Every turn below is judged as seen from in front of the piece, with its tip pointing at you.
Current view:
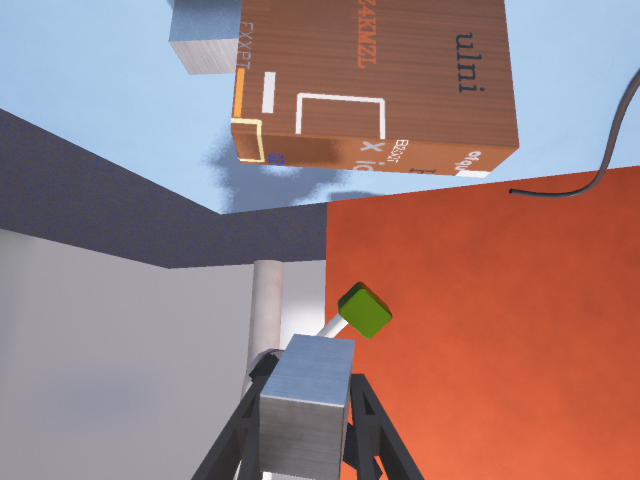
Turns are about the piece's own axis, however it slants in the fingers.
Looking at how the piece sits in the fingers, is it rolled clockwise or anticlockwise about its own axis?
anticlockwise
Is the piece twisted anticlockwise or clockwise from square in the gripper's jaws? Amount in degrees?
anticlockwise, 5°
